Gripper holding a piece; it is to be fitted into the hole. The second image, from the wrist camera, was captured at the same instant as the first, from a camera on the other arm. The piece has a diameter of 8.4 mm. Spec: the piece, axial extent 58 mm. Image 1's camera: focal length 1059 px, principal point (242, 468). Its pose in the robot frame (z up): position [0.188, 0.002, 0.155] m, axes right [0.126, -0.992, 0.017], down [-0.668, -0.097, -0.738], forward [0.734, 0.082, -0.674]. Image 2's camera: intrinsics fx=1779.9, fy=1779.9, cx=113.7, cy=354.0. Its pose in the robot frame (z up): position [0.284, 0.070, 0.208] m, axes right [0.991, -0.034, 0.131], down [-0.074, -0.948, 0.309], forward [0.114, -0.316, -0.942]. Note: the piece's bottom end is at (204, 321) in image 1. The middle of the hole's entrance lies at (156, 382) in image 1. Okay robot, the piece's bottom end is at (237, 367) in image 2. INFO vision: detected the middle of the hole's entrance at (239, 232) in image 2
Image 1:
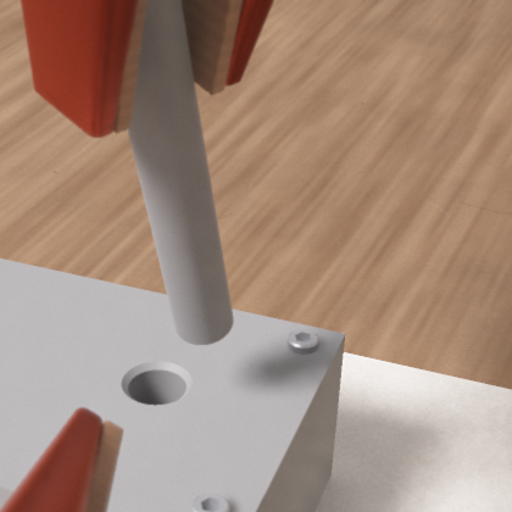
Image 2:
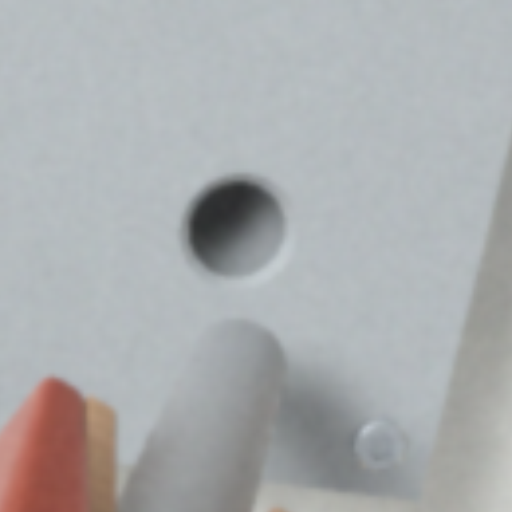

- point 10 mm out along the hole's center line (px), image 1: (154, 328)
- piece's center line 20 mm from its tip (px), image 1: (183, 218)
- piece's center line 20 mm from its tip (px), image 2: (212, 434)
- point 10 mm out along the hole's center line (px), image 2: (262, 261)
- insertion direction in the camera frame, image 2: [-0.13, -0.31, 0.94]
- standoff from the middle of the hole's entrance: 14.1 mm
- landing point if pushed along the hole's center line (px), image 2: (206, 318)
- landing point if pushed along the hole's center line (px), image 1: (204, 399)

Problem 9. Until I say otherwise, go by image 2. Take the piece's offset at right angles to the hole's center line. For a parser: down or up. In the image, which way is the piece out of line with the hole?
down

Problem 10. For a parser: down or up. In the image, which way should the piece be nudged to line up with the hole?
up

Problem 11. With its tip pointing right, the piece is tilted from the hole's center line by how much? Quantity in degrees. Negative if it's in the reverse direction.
+16

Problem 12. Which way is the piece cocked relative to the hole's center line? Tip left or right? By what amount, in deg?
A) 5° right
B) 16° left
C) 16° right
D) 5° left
C

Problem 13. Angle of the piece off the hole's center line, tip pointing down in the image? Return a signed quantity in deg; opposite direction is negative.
+4

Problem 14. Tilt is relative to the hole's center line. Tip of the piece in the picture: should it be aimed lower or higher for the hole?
higher
